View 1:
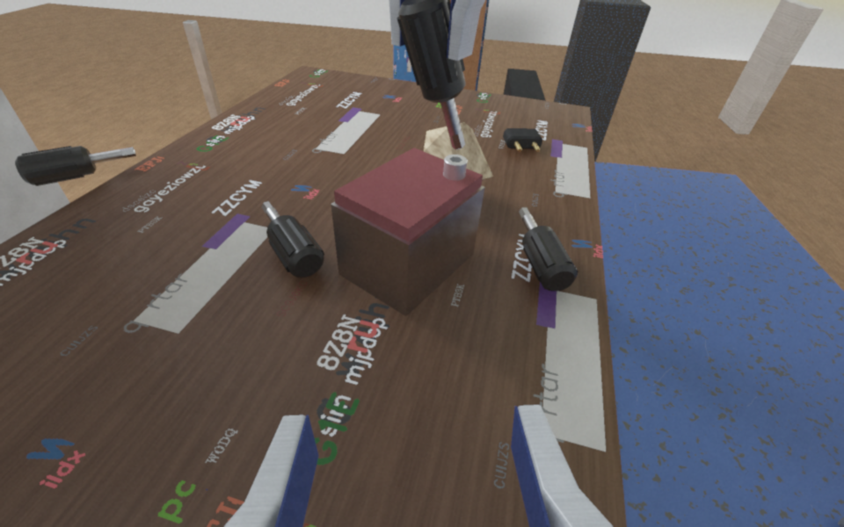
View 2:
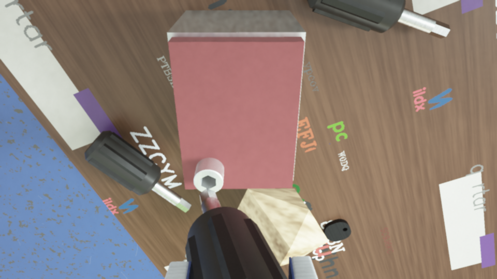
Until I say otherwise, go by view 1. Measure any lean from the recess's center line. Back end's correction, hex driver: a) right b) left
a

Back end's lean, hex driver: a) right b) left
b

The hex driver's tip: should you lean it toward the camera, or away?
toward

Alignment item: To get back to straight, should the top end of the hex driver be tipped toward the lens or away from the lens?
The top end should be tipped 5° away from the lens.

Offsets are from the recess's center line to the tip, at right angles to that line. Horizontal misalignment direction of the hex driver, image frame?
right

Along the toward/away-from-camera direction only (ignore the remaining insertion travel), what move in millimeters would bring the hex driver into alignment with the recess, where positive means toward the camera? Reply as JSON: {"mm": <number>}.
{"mm": 1.6}
